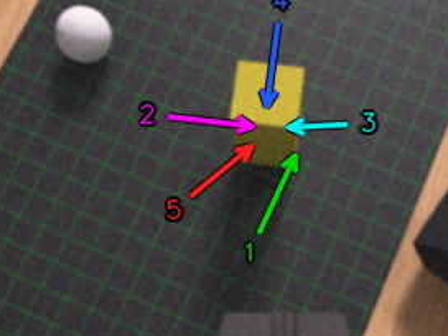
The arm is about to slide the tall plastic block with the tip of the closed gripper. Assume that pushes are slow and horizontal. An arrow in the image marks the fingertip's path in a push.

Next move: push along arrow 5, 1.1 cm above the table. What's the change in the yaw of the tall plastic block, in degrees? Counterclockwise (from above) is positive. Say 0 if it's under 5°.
0
